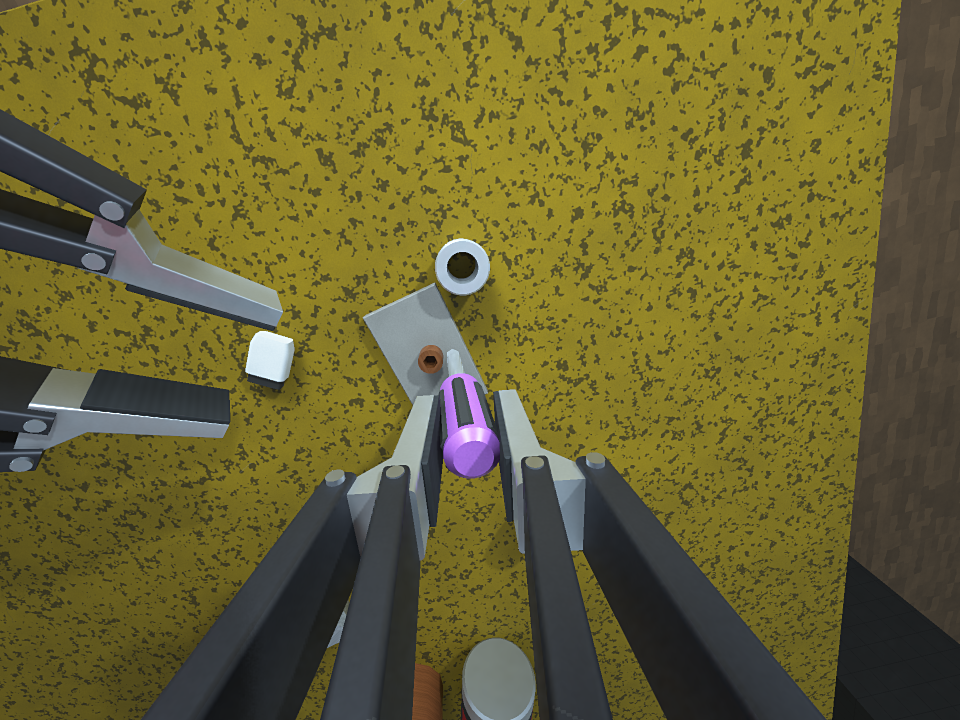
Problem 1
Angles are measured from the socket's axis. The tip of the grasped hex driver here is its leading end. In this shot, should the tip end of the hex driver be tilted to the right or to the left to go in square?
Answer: It should be tilted to the right.
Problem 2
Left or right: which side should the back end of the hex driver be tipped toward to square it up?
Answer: Left
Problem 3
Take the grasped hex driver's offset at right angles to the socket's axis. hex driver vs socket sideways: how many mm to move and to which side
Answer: 13 mm, left
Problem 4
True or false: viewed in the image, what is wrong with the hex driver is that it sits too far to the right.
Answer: True
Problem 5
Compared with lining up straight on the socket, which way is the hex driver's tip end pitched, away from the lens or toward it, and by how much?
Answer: Away from the lens, 2°
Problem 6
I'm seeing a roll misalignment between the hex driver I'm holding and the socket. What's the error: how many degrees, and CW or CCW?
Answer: 20° CW
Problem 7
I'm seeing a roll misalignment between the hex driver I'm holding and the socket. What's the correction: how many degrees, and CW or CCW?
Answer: 20° CCW
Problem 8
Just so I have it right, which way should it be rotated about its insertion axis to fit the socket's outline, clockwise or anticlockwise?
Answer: Anticlockwise
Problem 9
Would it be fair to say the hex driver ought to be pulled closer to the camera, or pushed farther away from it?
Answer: pushed
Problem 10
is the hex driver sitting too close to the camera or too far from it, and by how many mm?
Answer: too close to the camera, 7 mm
